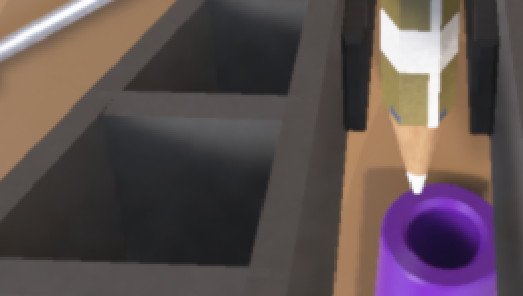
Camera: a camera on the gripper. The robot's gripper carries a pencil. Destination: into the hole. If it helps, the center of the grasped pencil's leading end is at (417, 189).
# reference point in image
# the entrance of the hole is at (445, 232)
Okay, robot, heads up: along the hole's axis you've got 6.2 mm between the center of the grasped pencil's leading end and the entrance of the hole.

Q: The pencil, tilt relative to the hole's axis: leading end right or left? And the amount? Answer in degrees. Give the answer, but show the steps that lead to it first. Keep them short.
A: Leading end at (417, 189)
30 mm back along its center line: (420, 17)
If it were straight, that would be at (436, 20)
The difference has a component of 16.8 px left
At about 8.13 px/mm, that's 16.8 / 8.13 = 2.1 mm
Its tail end leans asin(2.1 / 30) = 4° that way, so its leading end points right
=> 4 deg right
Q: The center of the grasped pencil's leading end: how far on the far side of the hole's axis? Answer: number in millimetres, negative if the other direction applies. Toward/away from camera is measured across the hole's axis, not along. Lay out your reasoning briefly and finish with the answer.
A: Leading end at (417, 189), hole at (445, 232)
Gap along the axis ≈ 6.2 mm
Pushed straight in, it lands at (413, 220)
Its miss has a component of 6.6 px away from the camera
Scale that way ≈ 5.91 px/mm
Offset = 6.6 / 5.91 = 1.1 mm
=> 1.1
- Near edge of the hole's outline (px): (441, 264)
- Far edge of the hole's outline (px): (448, 202)
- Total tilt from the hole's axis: 4 deg
